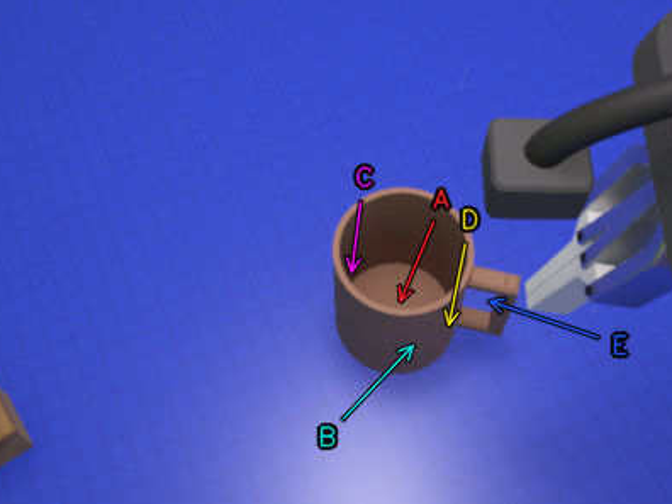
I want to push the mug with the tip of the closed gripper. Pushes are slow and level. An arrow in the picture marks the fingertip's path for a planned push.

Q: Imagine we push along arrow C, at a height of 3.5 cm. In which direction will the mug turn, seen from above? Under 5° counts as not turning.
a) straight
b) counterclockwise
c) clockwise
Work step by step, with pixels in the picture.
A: The push goes from (360, 201) to (351, 271).
In the picture, it goes mostly down.
The center of mass is at (408, 291). Projected to the push's height, it's at (408, 296).
The push's line passes left of the center of mass.
Pushing down, left of the center of mass, turns it counterclockwise.
Answer: b
